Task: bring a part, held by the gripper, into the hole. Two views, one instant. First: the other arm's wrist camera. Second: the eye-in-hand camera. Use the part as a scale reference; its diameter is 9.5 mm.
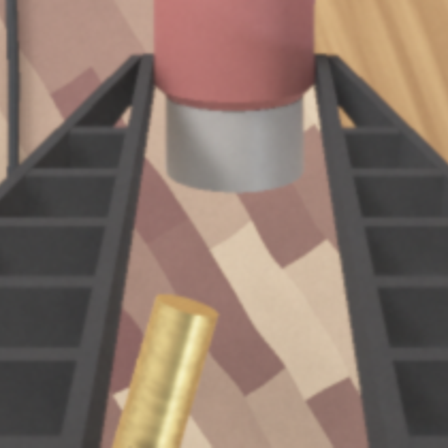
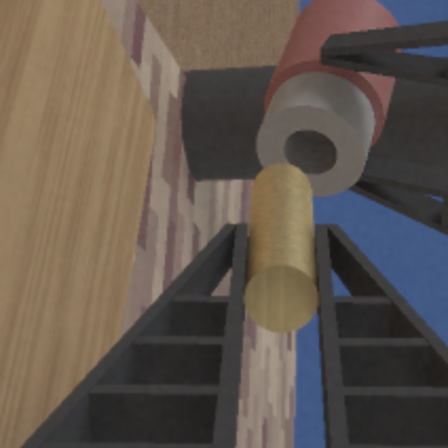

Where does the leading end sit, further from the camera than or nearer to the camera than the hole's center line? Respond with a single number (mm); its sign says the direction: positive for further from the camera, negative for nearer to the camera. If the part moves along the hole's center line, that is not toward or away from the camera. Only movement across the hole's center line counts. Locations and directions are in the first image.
0.5

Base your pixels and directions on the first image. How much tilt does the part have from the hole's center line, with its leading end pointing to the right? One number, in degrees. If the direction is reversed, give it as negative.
17

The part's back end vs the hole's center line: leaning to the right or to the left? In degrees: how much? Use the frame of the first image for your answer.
17 degrees left

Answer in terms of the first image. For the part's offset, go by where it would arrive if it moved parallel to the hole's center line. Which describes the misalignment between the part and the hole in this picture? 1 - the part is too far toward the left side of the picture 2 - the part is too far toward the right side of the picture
1

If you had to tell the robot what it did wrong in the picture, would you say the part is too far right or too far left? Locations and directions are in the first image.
I'd say it's too far left.

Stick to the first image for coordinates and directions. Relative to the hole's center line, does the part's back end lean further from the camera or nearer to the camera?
Nearer

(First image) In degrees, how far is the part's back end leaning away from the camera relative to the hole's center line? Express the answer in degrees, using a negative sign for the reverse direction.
-13
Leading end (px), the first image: (187, 305)
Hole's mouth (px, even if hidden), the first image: (235, 169)
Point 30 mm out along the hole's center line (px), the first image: (235, 366)
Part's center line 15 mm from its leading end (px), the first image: (157, 407)
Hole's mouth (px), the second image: (310, 152)
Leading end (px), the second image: (281, 191)
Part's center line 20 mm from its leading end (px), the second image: (281, 241)
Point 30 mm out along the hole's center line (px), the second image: (273, 263)
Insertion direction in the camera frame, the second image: [0.23, -0.54, 0.81]
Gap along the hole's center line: 20.7 mm
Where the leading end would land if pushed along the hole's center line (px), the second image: (307, 119)
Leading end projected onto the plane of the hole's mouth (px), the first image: (186, 168)
